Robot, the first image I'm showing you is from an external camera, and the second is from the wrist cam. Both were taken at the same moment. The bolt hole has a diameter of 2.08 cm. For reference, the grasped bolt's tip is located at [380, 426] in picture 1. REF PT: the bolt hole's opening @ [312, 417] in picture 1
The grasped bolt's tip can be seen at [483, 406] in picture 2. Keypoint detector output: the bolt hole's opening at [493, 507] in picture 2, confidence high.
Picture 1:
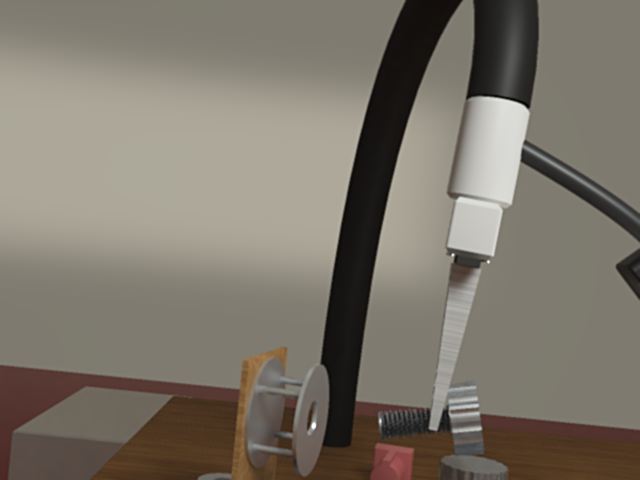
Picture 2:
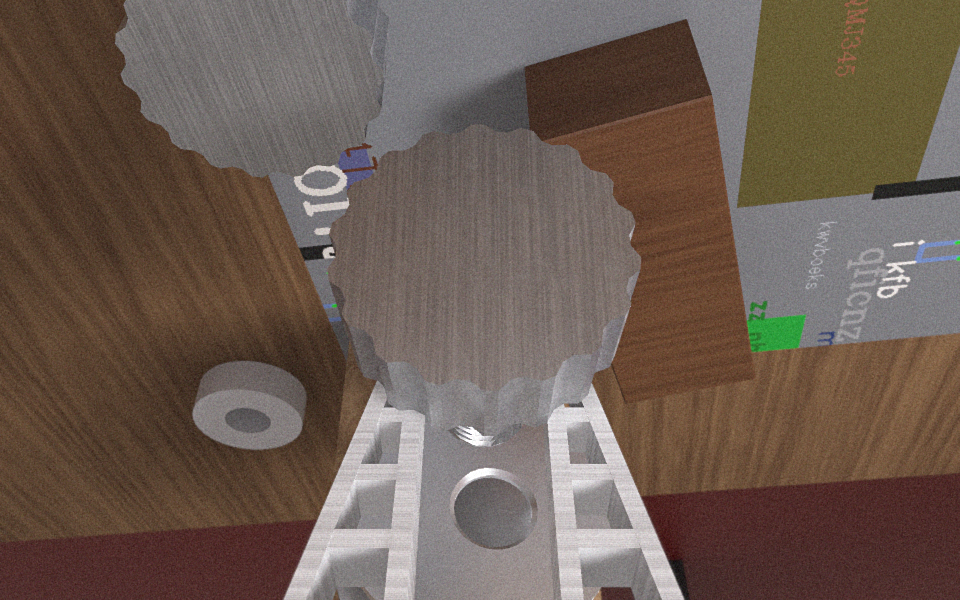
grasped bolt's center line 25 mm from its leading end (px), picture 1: [417, 422]
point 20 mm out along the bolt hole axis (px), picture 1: [340, 422]
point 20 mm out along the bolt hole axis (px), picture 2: [505, 468]
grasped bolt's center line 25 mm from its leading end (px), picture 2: [483, 359]
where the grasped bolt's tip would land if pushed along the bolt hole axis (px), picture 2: [460, 505]
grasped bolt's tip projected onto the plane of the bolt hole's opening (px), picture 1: [315, 415]
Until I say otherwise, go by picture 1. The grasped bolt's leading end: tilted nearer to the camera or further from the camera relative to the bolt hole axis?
nearer
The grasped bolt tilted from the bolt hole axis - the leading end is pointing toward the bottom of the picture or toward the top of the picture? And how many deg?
14.2° down
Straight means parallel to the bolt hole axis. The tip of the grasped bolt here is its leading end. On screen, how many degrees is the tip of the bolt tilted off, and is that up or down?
14.2°, down
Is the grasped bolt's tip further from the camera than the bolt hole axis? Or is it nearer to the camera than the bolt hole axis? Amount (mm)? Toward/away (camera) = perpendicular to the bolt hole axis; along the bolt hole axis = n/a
8.7 mm further
